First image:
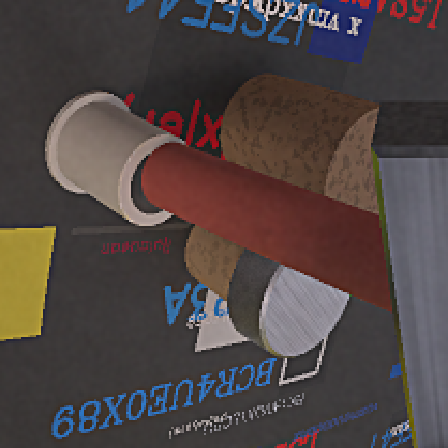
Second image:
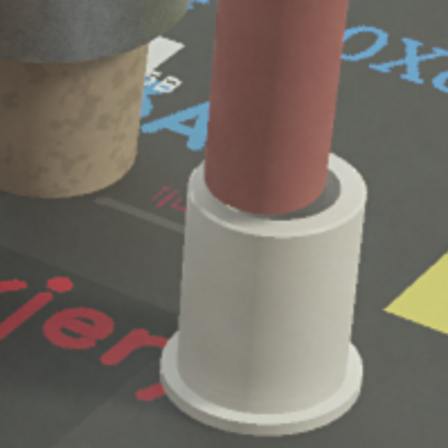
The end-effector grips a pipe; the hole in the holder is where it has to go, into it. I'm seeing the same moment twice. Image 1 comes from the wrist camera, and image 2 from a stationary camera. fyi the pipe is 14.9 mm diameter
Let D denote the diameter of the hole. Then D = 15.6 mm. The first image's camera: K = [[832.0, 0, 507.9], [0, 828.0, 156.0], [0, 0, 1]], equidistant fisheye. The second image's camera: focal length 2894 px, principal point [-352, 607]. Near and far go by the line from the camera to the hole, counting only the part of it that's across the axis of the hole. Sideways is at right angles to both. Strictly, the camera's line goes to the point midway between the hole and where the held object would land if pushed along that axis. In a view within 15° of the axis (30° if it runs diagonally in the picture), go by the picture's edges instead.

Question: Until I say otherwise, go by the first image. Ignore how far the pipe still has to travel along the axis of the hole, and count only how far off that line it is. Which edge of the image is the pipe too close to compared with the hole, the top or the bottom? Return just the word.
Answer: top

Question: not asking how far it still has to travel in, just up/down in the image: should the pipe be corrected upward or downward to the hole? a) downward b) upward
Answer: a

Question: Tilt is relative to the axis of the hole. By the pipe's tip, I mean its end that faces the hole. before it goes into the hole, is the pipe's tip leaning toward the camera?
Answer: no

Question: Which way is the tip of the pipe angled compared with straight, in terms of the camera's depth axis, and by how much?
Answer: Away from the camera, 5.9°

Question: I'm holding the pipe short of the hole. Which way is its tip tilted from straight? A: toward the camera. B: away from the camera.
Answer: B

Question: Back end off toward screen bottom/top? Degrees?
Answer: Toward screen top, 3.7°

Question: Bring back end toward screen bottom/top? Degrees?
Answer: Toward screen bottom, 3.7°

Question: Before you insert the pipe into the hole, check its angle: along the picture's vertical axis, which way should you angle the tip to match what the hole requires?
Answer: Up
